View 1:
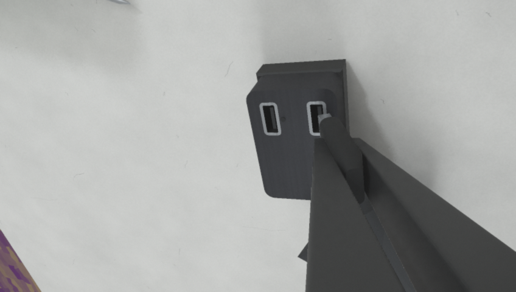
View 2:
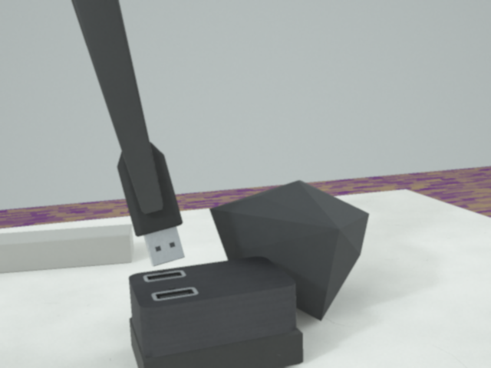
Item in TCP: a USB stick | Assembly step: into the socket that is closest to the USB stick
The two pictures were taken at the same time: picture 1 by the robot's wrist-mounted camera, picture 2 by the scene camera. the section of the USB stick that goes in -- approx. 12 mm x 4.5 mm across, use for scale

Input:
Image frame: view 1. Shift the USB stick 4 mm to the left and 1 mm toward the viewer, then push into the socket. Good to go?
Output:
Not yet. Swing the USB stick's tail end 15 degrees to the left and 15 degrees away from the viewer, pivoting on its tip. Then make that move, and slide it straight in.
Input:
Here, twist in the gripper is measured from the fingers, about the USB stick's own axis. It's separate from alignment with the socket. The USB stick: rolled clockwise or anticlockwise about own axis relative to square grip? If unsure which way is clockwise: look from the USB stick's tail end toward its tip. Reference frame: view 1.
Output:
anticlockwise
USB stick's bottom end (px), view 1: (325, 129)
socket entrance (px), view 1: (317, 118)
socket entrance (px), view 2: (164, 276)
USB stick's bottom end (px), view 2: (168, 262)
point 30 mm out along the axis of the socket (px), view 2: (159, 194)
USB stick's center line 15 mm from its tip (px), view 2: (157, 222)
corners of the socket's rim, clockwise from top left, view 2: (146, 276), (180, 271), (182, 275), (148, 280)
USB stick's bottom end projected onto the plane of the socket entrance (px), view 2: (169, 272)
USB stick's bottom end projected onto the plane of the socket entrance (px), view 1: (326, 124)
